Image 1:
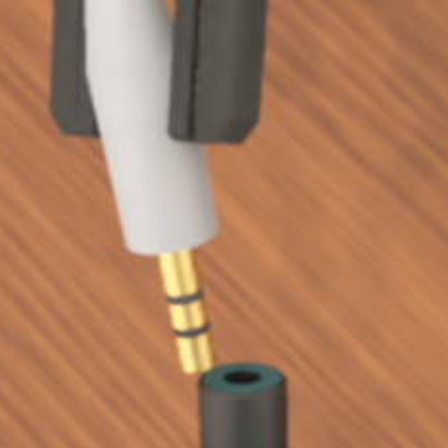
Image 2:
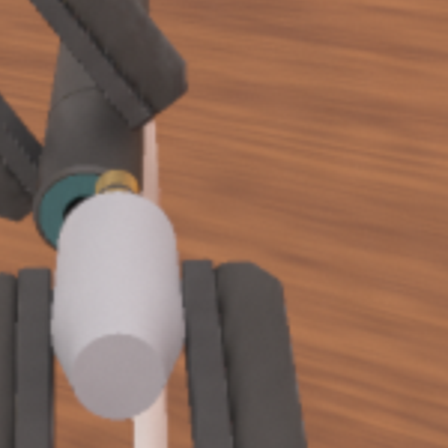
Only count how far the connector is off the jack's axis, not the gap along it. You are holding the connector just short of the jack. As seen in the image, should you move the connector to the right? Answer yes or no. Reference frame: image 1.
Yes
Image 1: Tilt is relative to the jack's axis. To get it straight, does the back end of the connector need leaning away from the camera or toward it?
Away from the camera
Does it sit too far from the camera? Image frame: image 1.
No.
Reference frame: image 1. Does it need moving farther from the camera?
Yes.
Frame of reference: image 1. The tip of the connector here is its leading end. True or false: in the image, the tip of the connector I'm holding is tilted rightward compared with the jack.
True
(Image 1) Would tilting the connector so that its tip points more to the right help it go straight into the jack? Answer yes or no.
no
